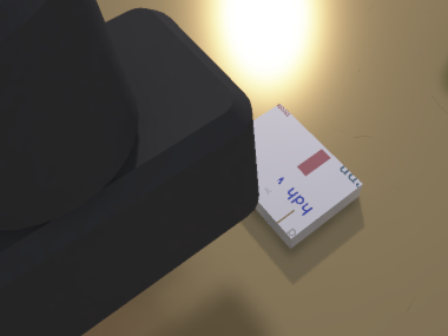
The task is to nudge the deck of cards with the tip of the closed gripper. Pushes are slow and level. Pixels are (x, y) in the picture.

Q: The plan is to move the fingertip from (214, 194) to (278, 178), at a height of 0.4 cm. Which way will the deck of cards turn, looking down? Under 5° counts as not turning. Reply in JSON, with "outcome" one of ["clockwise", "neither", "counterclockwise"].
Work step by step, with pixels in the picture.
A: In the picture, it goes mostly right.
The center of mass is at (285, 172).
The push's line passes through the center of mass.
Pushing right, through the center of mass, slides it with almost no turn.
Answer: {"outcome": "neither"}
